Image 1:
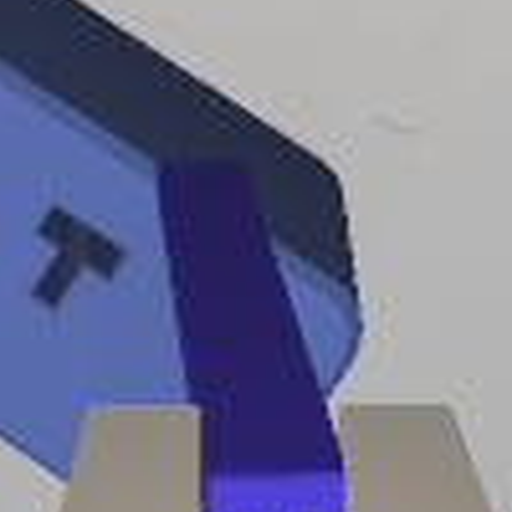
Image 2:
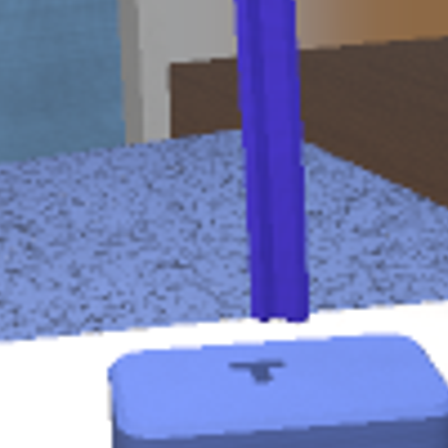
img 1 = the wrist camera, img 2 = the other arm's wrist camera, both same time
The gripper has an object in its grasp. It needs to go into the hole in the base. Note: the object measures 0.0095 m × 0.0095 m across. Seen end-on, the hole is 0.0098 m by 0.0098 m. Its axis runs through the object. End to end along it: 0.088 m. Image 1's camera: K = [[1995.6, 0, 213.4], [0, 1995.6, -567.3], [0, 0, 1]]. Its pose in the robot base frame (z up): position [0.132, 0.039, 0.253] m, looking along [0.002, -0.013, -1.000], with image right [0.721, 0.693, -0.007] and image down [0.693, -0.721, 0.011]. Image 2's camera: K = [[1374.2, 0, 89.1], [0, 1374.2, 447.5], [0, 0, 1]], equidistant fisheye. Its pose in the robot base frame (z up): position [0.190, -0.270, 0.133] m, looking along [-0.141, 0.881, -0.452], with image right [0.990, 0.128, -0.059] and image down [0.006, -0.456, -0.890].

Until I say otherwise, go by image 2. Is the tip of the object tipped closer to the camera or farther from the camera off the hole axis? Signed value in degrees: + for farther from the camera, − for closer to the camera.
-8

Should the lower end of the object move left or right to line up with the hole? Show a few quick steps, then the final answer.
Tip at [287, 319], hole at [260, 370]
Gap along the axis ≈ 3.4 mm
Pushed straight in, it lands at [287, 335]
Its miss has a component of 26.8 px right
Scale that way ≈ 5.35 px/mm
Offset = 26.8 / 5.35 = 5.0 mm
Answer: Left

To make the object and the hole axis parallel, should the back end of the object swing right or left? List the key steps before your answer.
Tip at [287, 319]
50 mm back along its center line: [274, 56]
If it were straight, that would be at [284, 60]
The difference has a component of 9.8 px left
At about 5.51 px/mm, that's 9.8 / 5.51 = 1.8 mm
Its back end leans asin(1.8 / 50) = 2° that way, so its tip points right
Answer: Right

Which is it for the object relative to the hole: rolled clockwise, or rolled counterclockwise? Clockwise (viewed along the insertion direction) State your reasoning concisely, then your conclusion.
Across its tip, its midline runs from [268, 324] to [304, 314]
Matched to the hole, that would run from [262, 321] to [311, 317]
So it's rolled about 33° counterclockwise
Answer: Counterclockwise

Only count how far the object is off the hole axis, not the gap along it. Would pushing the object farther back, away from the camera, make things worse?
Yes

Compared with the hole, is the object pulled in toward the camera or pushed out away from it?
Pushed out

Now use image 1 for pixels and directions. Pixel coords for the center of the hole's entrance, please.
[67, 266]

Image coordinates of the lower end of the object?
[199, 204]

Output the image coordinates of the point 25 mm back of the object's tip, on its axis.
[214, 272]

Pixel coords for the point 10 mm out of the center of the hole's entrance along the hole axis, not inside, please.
[59, 306]

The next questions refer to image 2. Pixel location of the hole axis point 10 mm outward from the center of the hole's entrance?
[259, 318]

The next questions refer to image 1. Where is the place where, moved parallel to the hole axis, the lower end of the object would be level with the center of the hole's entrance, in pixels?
[199, 192]
